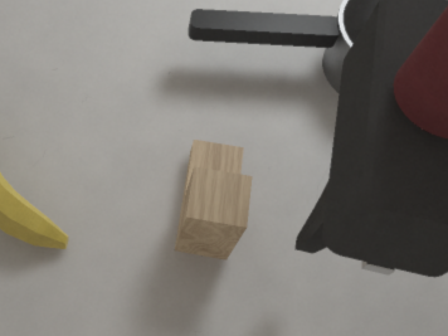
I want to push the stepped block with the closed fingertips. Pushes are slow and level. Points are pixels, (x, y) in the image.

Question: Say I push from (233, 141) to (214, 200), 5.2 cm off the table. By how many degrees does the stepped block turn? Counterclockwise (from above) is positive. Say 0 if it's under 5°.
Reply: 0
